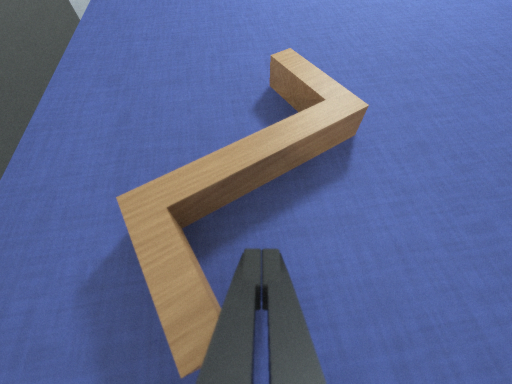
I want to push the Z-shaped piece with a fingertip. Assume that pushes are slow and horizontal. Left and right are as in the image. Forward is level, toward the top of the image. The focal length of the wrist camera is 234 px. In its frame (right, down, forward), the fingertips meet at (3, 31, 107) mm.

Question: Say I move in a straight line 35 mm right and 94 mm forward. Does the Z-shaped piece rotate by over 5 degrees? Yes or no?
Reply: Yes

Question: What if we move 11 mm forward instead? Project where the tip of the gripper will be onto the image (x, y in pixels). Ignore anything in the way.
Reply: (261, 236)

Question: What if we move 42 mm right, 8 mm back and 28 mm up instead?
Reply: (387, 260)
